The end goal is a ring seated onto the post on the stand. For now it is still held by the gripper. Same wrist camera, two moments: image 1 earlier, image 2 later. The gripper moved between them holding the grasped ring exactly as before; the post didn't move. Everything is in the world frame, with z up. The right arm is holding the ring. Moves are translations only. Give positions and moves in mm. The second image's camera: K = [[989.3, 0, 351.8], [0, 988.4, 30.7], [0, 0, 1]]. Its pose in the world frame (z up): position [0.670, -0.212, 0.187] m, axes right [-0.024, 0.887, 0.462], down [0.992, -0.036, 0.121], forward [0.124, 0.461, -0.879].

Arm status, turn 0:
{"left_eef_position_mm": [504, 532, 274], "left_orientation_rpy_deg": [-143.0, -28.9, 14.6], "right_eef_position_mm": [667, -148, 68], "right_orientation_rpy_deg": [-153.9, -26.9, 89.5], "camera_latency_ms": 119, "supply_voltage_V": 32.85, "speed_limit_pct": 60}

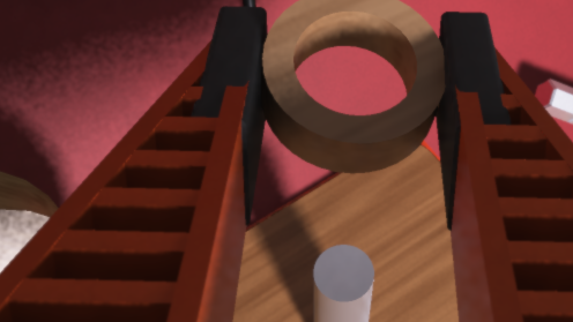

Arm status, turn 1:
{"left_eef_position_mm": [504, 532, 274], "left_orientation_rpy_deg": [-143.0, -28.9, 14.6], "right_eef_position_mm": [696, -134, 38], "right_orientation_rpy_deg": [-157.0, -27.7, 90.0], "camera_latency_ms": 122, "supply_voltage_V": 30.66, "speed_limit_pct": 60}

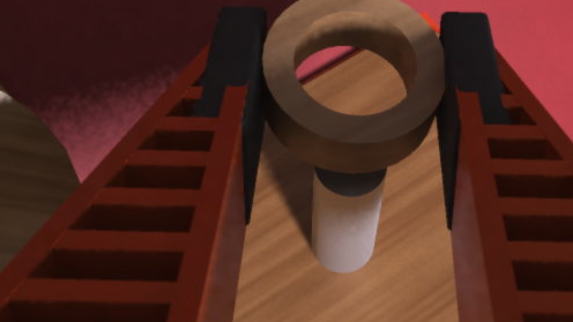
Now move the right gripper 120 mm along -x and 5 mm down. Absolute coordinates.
[576, -134, 33]
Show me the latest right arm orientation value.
[-157.0, -27.7, 90.0]
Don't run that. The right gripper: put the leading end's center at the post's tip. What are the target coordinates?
[706, -136, 43]
